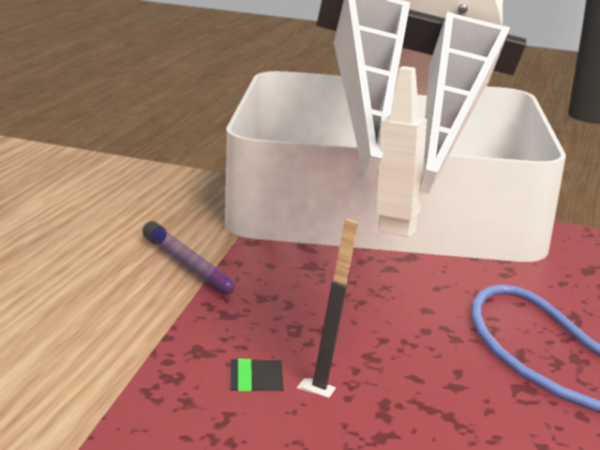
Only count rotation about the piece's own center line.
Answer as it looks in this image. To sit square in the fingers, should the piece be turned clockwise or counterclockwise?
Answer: counterclockwise
